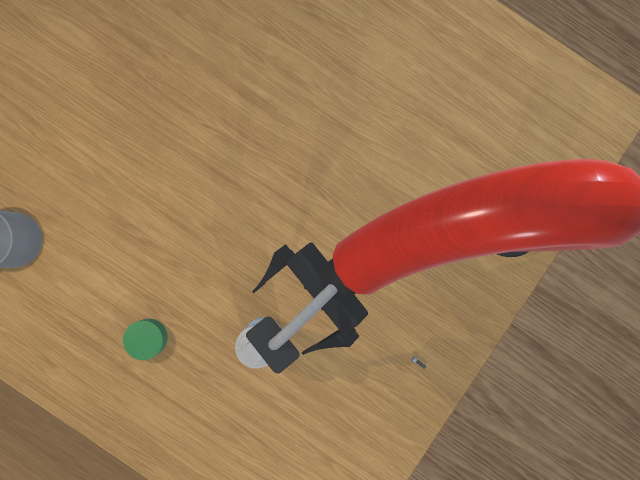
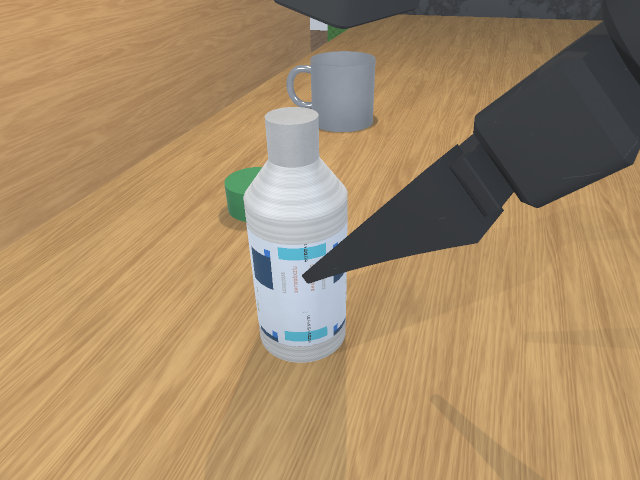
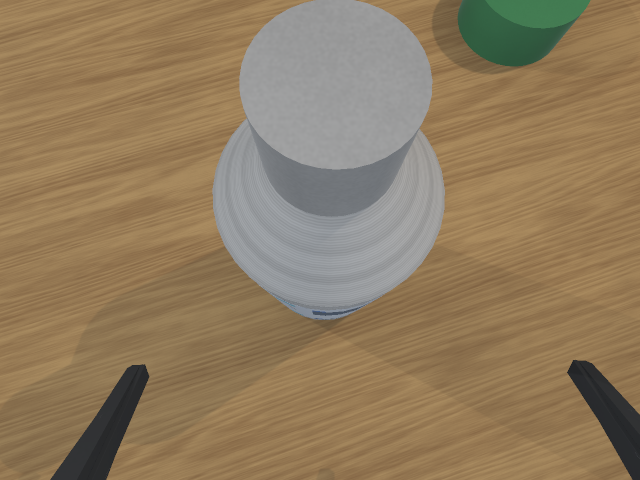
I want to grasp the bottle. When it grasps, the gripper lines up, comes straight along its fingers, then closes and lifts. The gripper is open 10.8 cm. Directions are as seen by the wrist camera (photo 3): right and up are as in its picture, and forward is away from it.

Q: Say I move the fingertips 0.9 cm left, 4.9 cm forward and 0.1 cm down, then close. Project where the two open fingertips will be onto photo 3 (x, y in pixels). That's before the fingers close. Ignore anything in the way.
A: [179, 331] and [465, 328]

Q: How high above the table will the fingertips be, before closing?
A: 4.9 cm

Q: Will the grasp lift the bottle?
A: No

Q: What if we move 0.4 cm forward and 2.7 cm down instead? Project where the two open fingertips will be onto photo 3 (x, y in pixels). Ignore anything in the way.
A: [154, 465] and [559, 461]

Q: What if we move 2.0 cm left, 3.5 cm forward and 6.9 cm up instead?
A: [133, 137] and [448, 134]
